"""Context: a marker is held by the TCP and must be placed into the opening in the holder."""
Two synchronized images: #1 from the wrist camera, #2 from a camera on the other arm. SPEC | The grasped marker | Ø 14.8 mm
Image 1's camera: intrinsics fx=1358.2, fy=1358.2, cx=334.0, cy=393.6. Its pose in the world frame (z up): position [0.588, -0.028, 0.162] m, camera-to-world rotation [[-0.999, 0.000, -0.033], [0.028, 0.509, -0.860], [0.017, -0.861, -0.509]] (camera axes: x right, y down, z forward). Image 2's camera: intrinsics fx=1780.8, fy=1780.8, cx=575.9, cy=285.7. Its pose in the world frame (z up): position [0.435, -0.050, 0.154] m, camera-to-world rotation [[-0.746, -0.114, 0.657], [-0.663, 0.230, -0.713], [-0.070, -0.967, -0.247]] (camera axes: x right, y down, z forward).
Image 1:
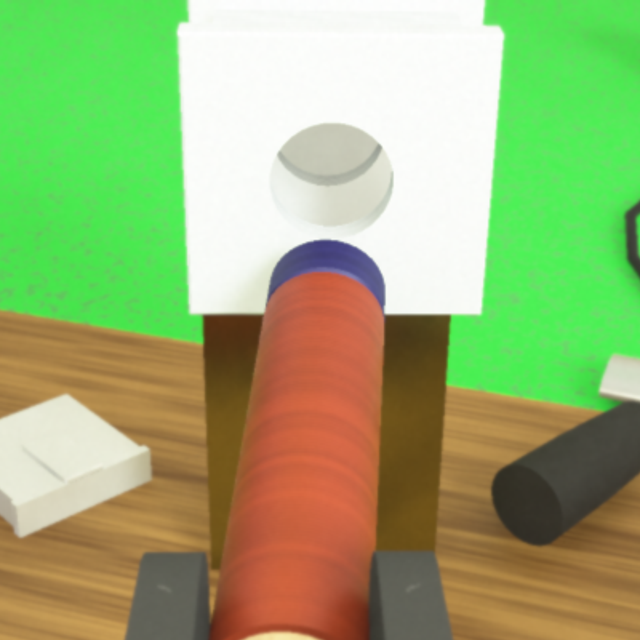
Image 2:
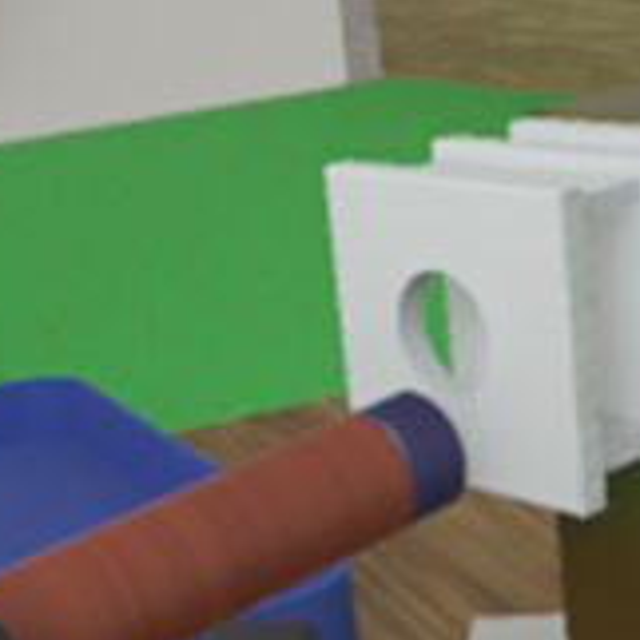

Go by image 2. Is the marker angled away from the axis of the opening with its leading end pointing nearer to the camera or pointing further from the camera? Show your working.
If it were straight, the marker would be seen about 51° from end-on
It's seen about 57° from end-on
Its rear end leans 57 - 51 = 6° further from the camera, so its leading end points nearer to the camera
Answer: nearer

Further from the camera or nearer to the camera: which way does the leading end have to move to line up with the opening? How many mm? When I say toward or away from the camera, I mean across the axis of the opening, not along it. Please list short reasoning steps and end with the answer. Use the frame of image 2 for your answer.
Image 2: leading end at (431, 445), opening at (442, 334)
Image 1: leading end at (327, 286), opening at (331, 182)
Let g be the gap along the axis, d the offset away from image 2's camera, and s the offset downward in image 2
s ≈ 11.7 mm
In image 2 it looks 5.5 mm out along the axis: 0.76 g + 0.65 d - 0.02 s = 5.5
In image 1 it looks -1.4 mm across the axis (right is positive): -0.95 d + 0.31 s = -1.4
Solving: g = 3.0 mm, d = 5.3 mm
Answer: nearer, 5.3 mm

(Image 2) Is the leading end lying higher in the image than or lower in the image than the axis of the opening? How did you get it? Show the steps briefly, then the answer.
Leading end at (431, 445), opening at (442, 334)
Gap along the axis ≈ 3.1 mm
Pushed straight in, it lands at (450, 437)
Its miss has a component of 99.3 px toward the bottom of the picture
Scale that way ≈ 8.48 px/mm
Offset = 99.3 / 8.48 = 11.7 mm
Answer: lower
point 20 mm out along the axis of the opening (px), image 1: (336, 249)
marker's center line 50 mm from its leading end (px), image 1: (299, 554)
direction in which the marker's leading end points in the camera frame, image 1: [0.05, -0.59, 0.81]
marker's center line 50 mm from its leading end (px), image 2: (50, 629)
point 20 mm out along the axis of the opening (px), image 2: (311, 379)
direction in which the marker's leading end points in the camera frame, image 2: [0.71, -0.31, 0.63]
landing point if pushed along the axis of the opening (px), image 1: (327, 275)

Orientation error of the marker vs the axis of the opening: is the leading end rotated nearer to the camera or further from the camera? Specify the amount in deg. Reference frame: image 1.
nearer, 5°

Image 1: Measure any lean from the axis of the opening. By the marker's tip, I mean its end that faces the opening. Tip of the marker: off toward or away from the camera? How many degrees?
Toward, 5°

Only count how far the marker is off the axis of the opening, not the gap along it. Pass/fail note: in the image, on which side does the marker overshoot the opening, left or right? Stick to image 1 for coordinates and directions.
Left

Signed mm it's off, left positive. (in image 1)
1.3 mm
